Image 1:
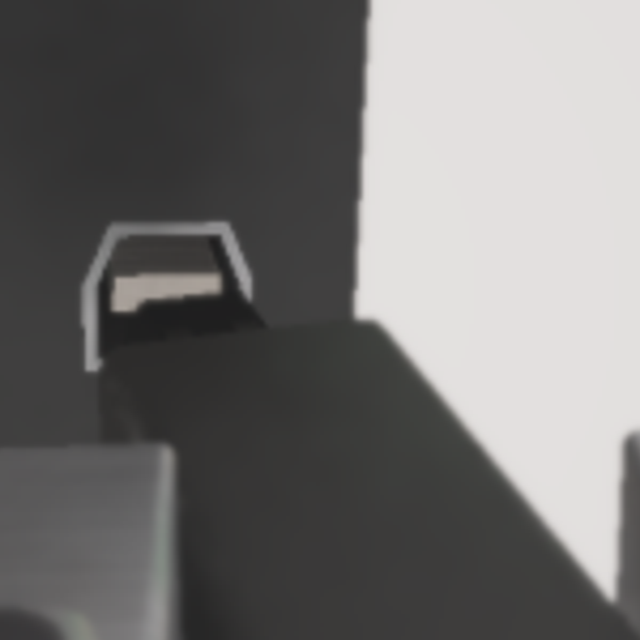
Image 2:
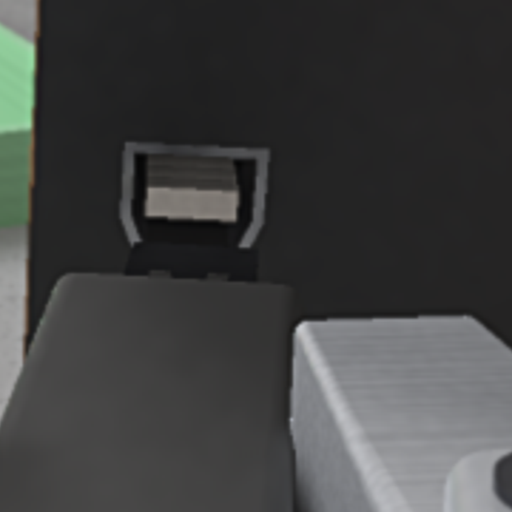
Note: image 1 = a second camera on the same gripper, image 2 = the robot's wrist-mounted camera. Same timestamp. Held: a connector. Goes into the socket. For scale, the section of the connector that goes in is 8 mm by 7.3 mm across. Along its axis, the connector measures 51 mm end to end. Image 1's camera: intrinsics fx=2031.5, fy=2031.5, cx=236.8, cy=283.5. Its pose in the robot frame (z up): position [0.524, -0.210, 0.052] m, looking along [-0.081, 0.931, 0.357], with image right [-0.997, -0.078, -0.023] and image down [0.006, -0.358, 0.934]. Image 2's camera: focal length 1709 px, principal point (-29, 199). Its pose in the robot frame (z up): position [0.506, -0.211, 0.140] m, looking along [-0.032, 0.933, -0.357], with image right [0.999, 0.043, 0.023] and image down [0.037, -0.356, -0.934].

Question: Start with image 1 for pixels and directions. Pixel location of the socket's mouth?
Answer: (168, 297)

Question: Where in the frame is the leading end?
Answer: (191, 355)

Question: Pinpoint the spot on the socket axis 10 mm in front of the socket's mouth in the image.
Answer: (185, 362)

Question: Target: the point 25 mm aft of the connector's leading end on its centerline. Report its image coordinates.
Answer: (319, 578)

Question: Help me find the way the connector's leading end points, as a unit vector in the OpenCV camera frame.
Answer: [-0.24, -0.35, 0.90]

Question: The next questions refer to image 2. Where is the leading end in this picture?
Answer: (194, 295)

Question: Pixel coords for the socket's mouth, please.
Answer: (192, 207)

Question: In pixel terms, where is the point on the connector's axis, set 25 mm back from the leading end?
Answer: (153, 488)

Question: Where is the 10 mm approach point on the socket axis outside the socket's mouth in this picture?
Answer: (196, 262)

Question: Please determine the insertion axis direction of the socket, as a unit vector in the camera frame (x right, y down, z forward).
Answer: [0.09, -0.35, 0.93]

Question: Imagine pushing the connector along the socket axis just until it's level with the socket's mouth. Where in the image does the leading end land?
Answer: (189, 226)

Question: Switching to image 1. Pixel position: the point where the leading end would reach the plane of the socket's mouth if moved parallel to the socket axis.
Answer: (170, 275)

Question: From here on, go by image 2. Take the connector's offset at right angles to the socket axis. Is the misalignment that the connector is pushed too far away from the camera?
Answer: Yes

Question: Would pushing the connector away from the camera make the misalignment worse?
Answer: Yes

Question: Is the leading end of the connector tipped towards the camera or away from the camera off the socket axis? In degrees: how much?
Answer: Away, 0.9°

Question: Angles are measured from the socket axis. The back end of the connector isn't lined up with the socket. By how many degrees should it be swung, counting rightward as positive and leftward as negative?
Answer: +6.5°

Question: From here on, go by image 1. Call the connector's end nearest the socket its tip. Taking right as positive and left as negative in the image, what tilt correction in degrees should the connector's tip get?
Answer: 6.4°
